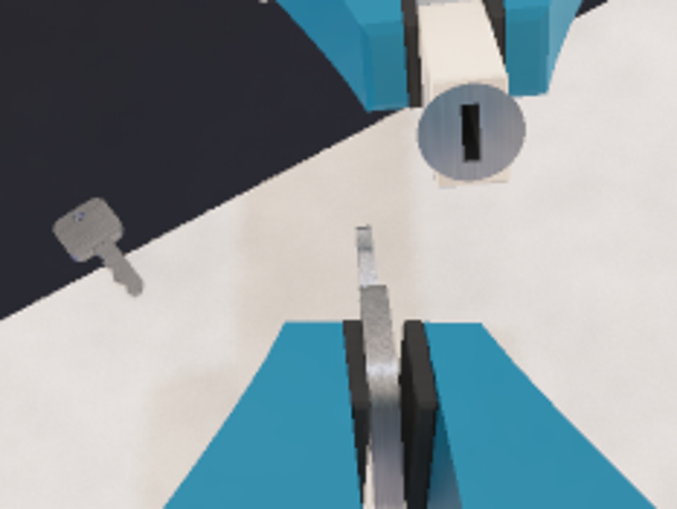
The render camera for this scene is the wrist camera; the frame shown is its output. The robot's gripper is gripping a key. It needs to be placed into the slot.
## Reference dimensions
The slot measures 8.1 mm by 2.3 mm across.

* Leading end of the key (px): (363, 234)
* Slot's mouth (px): (471, 133)
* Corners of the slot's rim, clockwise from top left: (460, 105), (479, 103), (481, 160), (463, 162)
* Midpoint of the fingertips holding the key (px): (378, 372)
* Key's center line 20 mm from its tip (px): (372, 315)
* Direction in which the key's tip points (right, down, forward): [0.02, -0.49, 0.87]
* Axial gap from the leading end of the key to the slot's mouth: 0.2 mm
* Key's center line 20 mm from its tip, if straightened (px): (368, 316)
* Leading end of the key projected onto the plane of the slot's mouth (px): (363, 233)

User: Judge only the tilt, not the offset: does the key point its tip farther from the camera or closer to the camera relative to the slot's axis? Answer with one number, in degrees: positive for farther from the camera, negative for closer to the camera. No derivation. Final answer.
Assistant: 0

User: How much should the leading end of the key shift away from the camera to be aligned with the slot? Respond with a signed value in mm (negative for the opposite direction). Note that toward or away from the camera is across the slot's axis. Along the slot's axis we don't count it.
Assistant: -12.4

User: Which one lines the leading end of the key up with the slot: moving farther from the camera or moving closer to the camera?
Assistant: Closer

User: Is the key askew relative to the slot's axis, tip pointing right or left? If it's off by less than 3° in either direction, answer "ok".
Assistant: ok

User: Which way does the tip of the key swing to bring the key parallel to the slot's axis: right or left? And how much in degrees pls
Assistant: 1° right

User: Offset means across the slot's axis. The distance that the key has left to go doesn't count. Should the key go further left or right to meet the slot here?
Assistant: right

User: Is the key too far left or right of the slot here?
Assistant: left
